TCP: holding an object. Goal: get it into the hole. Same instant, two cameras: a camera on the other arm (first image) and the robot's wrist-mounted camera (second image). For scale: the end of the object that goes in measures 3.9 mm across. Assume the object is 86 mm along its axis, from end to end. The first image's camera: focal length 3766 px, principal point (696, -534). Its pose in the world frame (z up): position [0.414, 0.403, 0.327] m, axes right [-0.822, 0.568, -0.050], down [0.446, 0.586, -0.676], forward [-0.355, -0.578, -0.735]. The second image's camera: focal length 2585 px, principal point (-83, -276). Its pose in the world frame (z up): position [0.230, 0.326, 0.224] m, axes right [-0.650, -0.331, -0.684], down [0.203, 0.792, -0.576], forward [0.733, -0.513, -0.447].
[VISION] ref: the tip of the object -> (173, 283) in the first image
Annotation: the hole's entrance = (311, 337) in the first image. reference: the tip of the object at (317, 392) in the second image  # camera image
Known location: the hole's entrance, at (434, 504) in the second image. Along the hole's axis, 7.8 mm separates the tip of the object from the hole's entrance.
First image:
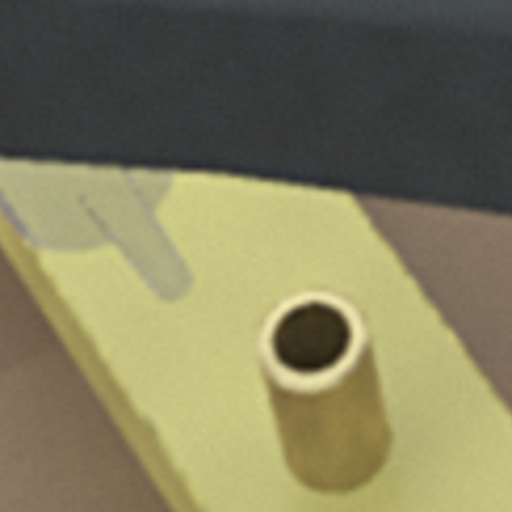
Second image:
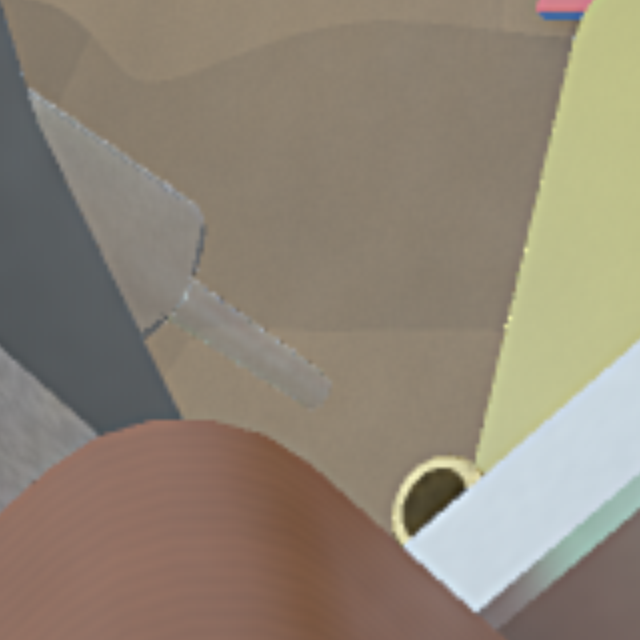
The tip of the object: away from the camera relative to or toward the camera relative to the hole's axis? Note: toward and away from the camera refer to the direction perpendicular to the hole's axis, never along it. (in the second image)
away

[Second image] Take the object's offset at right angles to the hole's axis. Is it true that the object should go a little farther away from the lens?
No

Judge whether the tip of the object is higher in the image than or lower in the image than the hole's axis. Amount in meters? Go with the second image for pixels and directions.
higher, 0.0016 m

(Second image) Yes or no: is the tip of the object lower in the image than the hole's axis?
no

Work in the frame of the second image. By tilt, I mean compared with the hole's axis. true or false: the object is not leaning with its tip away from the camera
true

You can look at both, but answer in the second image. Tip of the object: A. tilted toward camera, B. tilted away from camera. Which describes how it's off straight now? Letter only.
A

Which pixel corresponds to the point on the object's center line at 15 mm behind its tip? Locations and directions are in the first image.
(106, 189)

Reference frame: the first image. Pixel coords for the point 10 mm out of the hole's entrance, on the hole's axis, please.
(295, 269)

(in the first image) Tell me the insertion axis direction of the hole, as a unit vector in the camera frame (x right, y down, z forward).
[0.05, 0.68, 0.73]

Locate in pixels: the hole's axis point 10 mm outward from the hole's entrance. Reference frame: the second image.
(357, 447)

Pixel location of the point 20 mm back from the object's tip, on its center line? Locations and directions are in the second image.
(133, 266)

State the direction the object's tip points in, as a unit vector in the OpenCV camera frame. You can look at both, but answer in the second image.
[0.77, 0.57, 0.29]

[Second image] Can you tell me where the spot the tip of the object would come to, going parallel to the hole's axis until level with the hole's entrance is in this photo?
(376, 436)

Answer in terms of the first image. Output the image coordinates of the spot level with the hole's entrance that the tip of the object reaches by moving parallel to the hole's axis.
(188, 335)
